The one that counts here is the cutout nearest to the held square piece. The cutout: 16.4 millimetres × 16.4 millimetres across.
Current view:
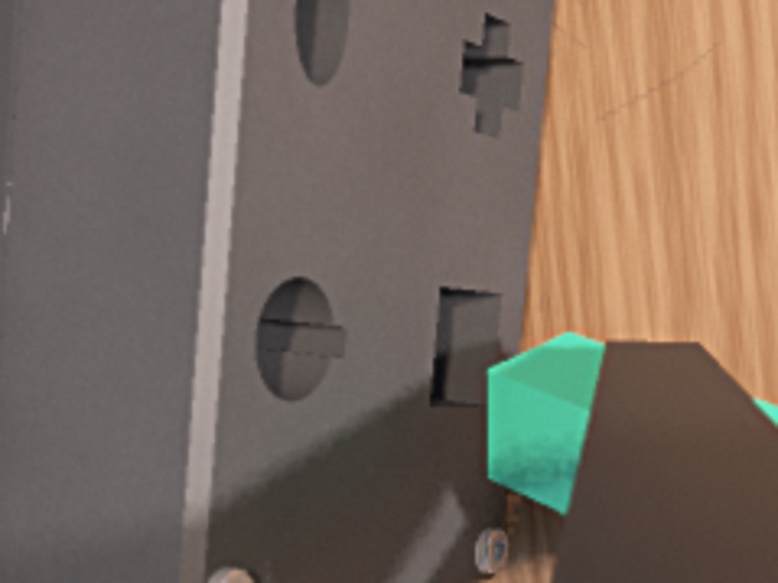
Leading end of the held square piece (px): (523, 402)
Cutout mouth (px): (466, 348)
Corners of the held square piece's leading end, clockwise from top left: (487, 372), (558, 338), (556, 430), (488, 466)
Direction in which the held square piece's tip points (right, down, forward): [-0.72, -0.33, 0.61]
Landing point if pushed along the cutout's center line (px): (452, 392)
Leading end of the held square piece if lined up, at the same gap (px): (537, 356)
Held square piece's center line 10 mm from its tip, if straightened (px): (589, 410)

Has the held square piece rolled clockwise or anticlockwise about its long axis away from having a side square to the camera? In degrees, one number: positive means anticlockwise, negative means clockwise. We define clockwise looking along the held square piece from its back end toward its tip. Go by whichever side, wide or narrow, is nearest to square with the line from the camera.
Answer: 34

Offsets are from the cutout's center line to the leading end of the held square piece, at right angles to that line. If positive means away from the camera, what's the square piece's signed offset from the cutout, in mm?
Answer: -2.3 mm

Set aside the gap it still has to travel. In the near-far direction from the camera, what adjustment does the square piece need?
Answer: Move it farther from the camera.

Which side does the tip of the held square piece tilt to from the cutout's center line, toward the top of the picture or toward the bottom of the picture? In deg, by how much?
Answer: Up, 12 deg

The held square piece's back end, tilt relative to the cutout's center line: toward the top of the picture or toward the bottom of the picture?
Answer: Down

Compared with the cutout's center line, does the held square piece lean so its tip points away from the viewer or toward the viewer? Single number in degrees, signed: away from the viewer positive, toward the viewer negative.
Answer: 8

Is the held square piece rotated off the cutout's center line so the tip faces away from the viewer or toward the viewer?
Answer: Away

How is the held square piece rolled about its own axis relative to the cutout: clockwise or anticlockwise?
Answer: Anticlockwise

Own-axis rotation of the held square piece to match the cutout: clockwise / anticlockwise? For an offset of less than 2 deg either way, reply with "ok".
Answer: Clockwise
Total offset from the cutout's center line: 6.8 mm
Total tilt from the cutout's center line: 14 deg
